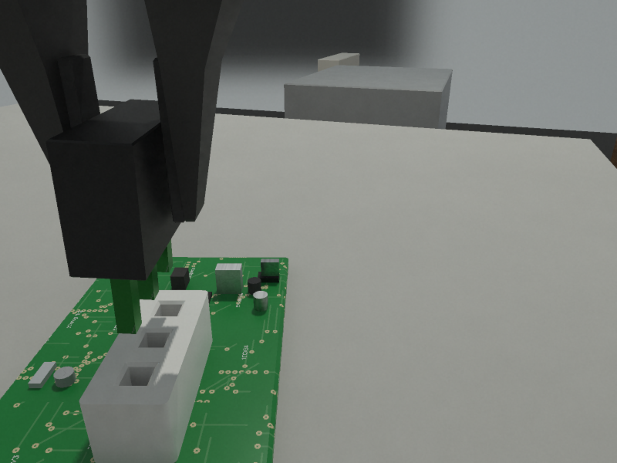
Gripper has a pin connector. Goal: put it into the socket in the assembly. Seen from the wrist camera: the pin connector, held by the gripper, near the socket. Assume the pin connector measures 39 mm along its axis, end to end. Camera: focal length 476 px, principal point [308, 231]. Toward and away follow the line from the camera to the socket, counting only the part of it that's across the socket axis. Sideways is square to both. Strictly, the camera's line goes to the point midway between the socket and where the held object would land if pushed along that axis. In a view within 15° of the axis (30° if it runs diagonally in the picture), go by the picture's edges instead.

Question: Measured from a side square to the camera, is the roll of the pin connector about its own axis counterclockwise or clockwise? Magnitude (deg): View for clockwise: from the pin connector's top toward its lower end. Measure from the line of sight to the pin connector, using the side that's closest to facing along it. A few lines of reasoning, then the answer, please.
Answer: Across its lower end, its midline runs from [140, 294] to [156, 295]
Square to the camera, that would run from [139, 296] to [157, 294]
So it's rolled about 20° clockwise
So: Clockwise, 20 degrees
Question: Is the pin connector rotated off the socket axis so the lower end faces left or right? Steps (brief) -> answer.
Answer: Lower end at [148, 295]
30 mm back along its center line: [135, 163]
If it were straight, that would be at [127, 162]
The difference has a component of 7.7 px right
At about 5.48 px/mm, that's 7.7 / 5.48 = 1.4 mm
Its top leans asin(1.4 / 30) = 3° that way, so its lower end points left
So: Left
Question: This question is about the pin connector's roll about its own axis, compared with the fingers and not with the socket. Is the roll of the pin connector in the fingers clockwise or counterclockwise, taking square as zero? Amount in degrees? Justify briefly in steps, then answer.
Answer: Across its lower end, its midline runs from [140, 294] to [156, 295]
Square in the fingers, that would run from [140, 294] to [156, 295]
So it's rolled about 0°
So: 0 degrees
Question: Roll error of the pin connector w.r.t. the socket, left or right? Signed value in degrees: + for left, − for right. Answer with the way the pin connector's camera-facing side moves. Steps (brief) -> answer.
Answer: Across its lower end, its midline runs from [140, 294] to [156, 295]
Matched to the socket, that would run from [140, 294] to [156, 295]
So it's rolled about 0°
So: 0
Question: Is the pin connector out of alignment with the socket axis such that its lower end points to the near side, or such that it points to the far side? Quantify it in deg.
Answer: Far side, 1 degree
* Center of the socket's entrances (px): [153, 337]
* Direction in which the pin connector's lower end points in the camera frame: [-0.06, 0.91, 0.42]
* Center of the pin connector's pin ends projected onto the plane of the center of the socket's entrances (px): [155, 336]
